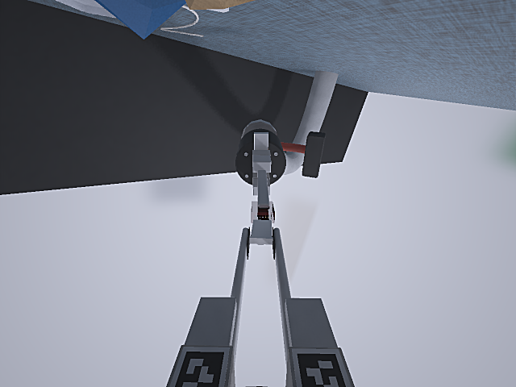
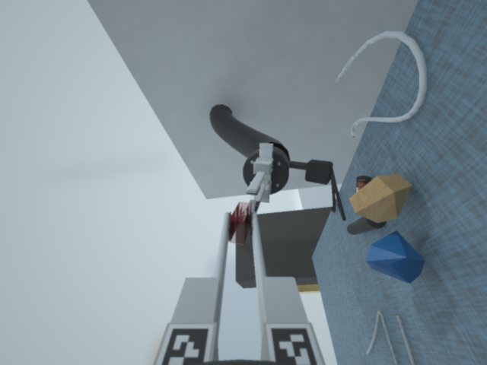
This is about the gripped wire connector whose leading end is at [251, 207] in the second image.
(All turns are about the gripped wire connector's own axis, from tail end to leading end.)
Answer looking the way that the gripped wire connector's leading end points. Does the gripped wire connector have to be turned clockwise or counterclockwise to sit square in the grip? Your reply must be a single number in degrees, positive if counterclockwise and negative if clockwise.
0
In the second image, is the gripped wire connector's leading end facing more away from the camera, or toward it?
toward
